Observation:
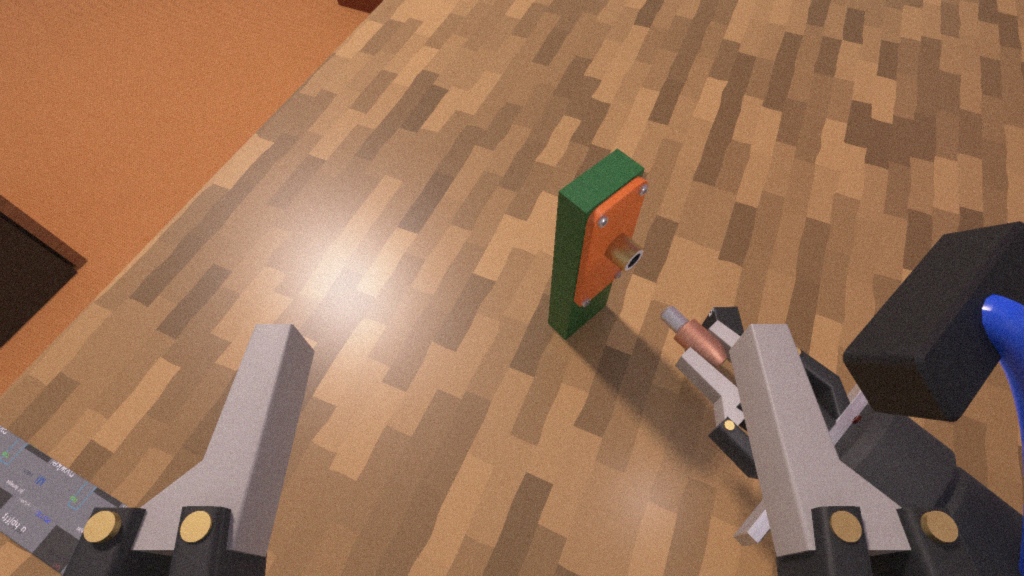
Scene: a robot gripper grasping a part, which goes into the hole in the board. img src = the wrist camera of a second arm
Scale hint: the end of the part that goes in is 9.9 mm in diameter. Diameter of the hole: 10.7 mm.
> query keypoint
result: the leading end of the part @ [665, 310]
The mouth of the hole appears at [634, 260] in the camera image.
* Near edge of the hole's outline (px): [632, 258]
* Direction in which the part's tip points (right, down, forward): [-0.61, -0.68, 0.40]
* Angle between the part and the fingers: 5°
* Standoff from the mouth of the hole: 33 mm
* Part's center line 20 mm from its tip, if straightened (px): [694, 335]
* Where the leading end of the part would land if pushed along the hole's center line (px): [619, 272]
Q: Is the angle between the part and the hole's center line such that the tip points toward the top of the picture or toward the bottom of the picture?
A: Up
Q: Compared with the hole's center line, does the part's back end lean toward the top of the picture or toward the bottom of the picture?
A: Down
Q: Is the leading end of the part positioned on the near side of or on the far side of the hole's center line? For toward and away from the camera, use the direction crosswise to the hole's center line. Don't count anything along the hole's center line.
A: Near side
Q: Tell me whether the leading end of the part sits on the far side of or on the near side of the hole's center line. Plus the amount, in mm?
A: 7 mm to the near side
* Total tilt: 5°
